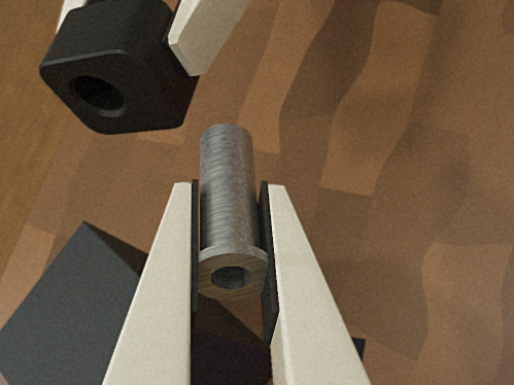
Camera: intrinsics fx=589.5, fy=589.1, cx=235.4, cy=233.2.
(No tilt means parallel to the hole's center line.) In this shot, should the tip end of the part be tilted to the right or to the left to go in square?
It should be tilted to the right.
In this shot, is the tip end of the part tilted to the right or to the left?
It's tilted to the left.
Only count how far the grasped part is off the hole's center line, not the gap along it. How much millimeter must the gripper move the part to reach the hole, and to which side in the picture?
27.8 mm to the left
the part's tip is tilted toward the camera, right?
no
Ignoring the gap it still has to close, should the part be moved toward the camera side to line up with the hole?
No
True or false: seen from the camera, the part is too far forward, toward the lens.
True
